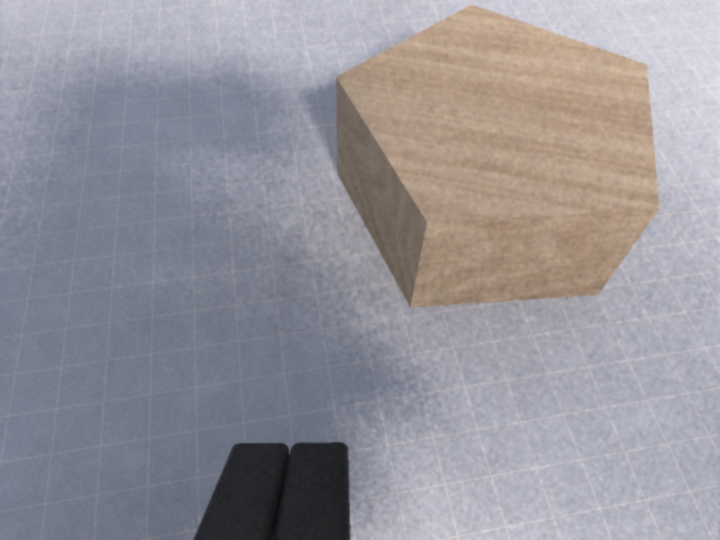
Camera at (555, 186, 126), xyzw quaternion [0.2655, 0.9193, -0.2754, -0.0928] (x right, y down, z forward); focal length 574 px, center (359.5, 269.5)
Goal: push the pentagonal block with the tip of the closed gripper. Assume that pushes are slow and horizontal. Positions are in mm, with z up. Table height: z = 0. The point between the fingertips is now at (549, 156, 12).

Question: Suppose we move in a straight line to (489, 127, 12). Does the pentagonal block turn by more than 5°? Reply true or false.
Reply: false

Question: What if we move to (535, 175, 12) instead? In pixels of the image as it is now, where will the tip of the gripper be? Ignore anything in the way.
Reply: (404, 526)

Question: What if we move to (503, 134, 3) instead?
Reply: (413, 307)

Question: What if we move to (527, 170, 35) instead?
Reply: (439, 440)
